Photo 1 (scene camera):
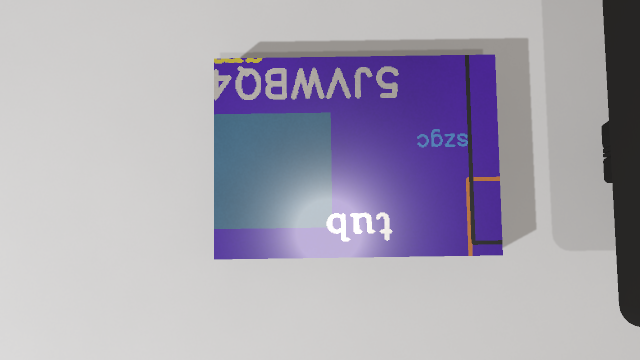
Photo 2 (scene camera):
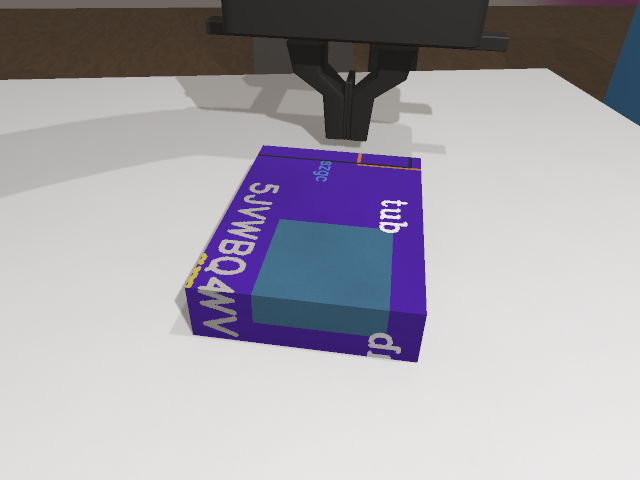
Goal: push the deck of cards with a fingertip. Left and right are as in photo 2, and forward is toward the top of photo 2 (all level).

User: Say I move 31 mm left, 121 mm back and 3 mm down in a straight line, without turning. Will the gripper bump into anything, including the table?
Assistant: Yes
